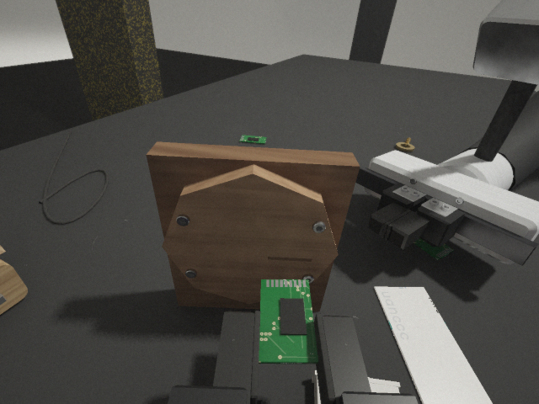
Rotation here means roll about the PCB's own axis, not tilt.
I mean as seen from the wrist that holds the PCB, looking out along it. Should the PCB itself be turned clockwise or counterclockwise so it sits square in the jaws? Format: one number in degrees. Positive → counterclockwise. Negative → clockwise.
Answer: -4
